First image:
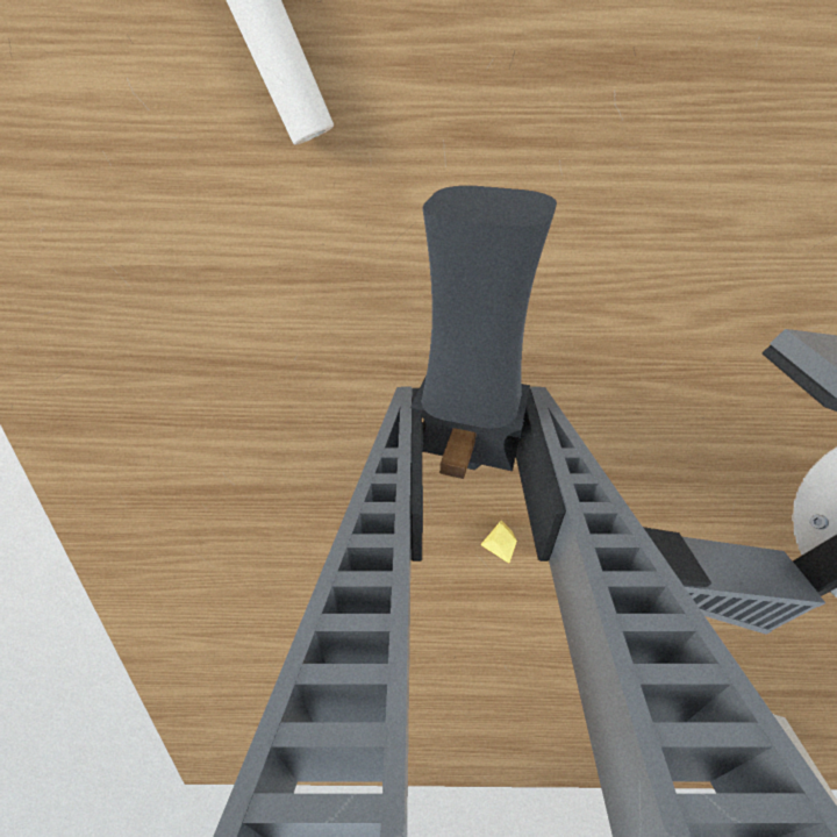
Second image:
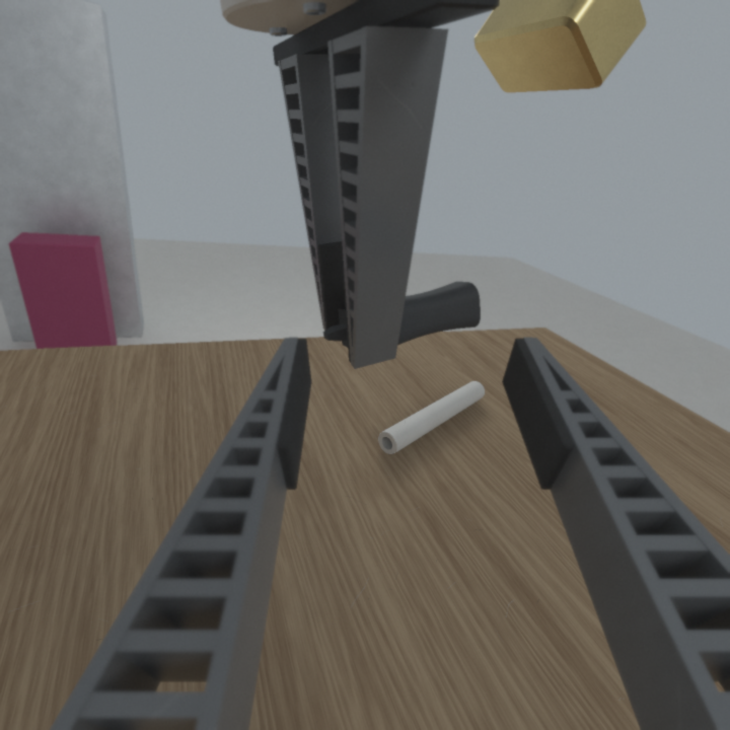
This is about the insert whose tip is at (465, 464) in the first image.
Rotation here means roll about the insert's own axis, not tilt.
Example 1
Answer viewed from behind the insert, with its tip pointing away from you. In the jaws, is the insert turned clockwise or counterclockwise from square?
clockwise

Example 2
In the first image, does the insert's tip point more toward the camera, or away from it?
away
